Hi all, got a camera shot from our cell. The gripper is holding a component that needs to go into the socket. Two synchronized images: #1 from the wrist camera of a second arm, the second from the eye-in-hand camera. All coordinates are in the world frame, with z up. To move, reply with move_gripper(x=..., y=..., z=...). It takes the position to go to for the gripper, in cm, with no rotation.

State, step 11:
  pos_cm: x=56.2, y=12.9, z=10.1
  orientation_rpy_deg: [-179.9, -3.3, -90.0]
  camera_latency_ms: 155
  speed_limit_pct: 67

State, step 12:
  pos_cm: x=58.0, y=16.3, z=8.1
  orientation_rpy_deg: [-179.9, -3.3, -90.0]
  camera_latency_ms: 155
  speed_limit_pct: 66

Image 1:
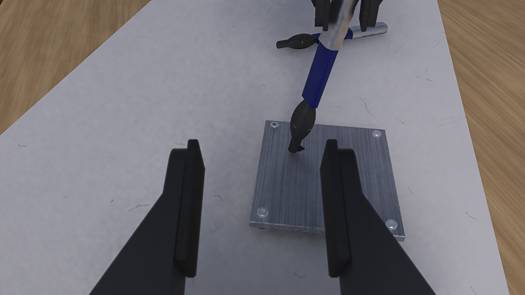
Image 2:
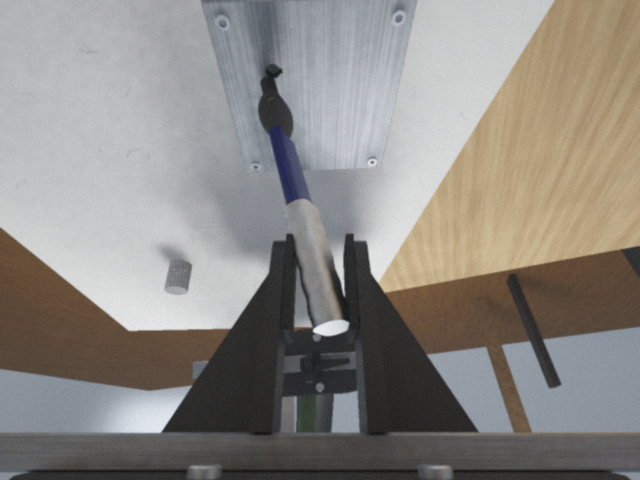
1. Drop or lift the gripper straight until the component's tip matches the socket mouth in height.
move_gripper(x=58.0, y=16.3, z=8.0)
